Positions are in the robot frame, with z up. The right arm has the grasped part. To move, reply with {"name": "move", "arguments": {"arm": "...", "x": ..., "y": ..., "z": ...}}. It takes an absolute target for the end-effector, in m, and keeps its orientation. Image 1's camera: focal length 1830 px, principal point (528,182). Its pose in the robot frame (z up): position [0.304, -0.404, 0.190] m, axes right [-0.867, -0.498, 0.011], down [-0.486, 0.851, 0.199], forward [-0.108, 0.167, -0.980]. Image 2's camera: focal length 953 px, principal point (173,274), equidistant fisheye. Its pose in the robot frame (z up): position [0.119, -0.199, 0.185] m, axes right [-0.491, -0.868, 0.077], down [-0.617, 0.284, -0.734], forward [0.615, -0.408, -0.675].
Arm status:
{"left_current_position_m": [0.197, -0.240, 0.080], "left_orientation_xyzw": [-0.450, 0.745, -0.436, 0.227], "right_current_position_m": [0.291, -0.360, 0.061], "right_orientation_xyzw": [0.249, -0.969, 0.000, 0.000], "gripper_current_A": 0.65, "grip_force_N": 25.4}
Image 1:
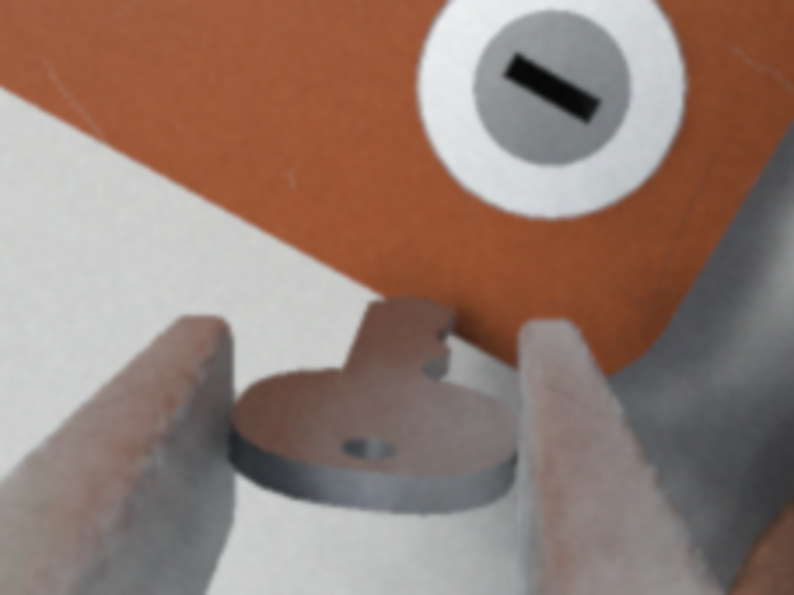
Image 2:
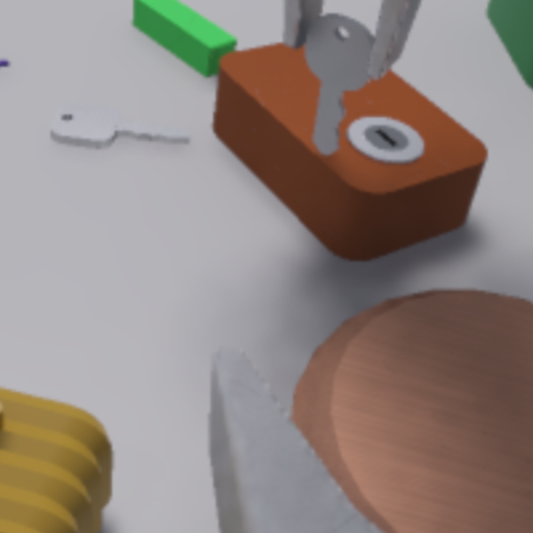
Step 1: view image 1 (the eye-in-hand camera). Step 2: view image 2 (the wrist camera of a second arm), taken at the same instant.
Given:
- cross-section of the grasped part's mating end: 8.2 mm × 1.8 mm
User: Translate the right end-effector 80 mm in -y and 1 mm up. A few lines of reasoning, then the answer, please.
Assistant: Now at [0.291, -0.360, 0.061]
Move by [0.000, -0.080, 0.001]
x: 0.291 + 0.000 = 0.291
y: -0.360 - 0.080 = -0.440
z: 0.061 + 0.001 = 0.062
So: {"name": "move", "arguments": {"arm": "right", "x": 0.291, "y": -0.440, "z": 0.062}}
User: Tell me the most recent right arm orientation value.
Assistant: [0.249, -0.969, 0.000, 0.000]
